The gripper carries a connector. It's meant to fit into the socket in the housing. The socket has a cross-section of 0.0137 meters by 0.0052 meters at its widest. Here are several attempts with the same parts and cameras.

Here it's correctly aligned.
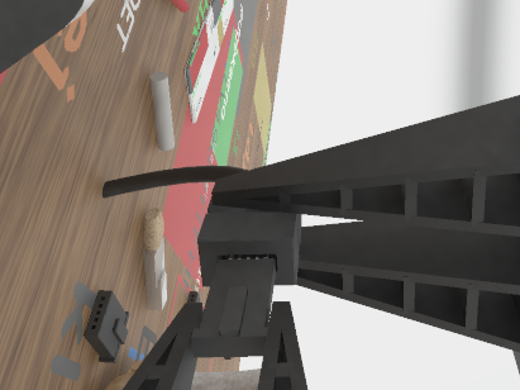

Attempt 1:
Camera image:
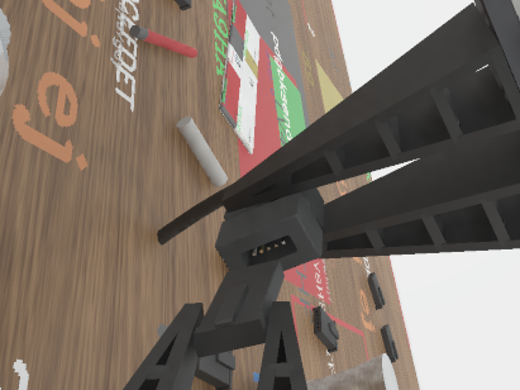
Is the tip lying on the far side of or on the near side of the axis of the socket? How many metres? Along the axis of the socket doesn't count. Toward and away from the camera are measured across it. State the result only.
Far side, 0.0010 m
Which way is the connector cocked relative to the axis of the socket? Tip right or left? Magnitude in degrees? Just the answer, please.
Right, 7 degrees
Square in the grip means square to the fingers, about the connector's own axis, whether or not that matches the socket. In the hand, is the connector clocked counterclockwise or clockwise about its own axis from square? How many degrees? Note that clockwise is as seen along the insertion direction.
Counterclockwise, 16 degrees
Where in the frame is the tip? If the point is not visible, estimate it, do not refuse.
[255, 273]
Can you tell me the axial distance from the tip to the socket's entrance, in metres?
0.0062 m
